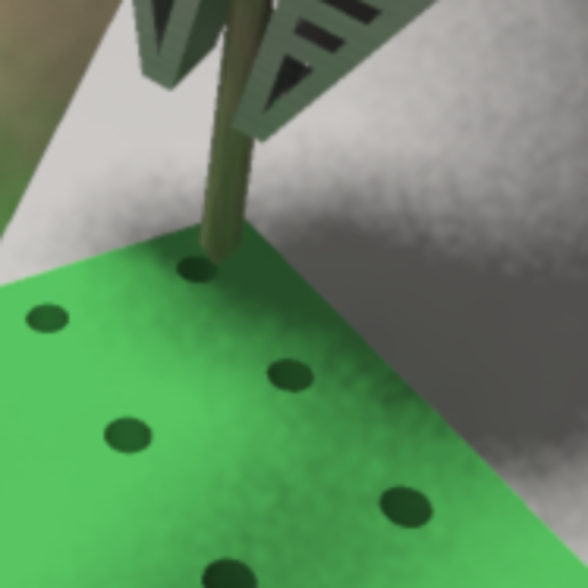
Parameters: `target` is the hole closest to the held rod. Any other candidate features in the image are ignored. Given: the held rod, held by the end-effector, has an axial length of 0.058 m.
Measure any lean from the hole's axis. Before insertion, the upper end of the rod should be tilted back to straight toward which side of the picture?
Left
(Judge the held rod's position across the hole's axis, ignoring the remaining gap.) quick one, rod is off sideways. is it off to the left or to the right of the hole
to the right
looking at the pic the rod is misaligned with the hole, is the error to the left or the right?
to the right
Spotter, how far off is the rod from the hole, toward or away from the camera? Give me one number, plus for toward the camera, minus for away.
+2 mm
